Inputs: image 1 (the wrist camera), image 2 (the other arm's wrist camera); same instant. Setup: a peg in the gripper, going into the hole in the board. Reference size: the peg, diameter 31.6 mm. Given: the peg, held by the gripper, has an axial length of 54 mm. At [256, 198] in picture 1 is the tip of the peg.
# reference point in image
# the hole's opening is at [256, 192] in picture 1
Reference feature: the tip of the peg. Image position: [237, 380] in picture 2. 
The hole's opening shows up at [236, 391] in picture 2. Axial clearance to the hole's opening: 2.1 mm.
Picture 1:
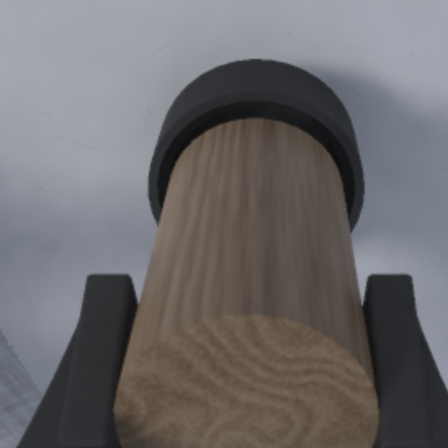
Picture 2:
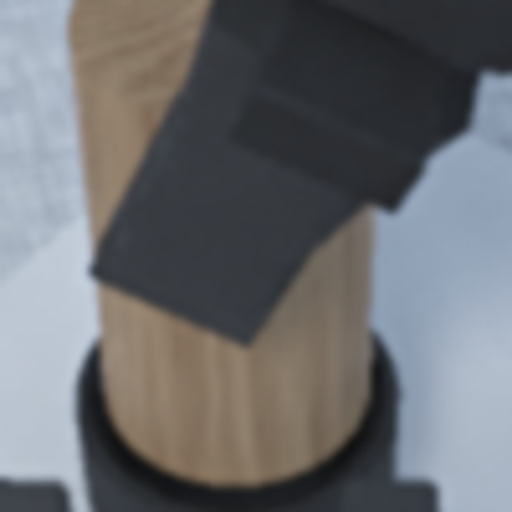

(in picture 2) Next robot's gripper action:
It's lined up and straight, so guide it straight in.

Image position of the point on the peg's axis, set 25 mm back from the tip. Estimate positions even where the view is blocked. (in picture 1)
[252, 278]

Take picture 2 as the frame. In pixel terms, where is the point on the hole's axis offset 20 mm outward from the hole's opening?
[233, 276]

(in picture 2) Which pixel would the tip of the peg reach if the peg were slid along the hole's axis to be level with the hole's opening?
[237, 391]

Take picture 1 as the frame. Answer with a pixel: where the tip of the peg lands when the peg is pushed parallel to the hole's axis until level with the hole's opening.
[256, 192]

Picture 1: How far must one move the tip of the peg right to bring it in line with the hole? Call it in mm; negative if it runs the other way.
0.0
